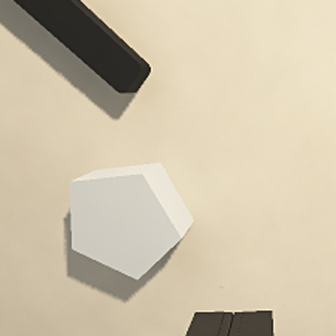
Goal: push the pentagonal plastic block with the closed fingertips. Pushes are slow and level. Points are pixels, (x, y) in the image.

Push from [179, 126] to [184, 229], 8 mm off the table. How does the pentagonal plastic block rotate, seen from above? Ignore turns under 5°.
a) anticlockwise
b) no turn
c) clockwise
c
